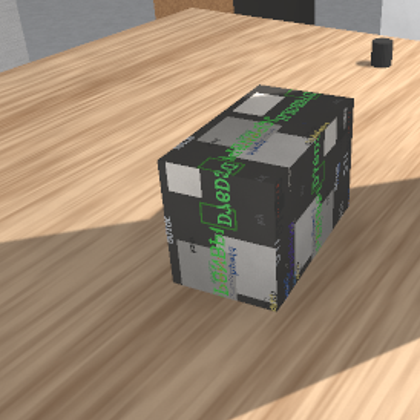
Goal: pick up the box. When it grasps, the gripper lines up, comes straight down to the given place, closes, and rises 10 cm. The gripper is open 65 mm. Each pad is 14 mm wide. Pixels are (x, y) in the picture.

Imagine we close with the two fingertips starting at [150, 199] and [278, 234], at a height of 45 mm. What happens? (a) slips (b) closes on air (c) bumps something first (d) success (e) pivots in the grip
d
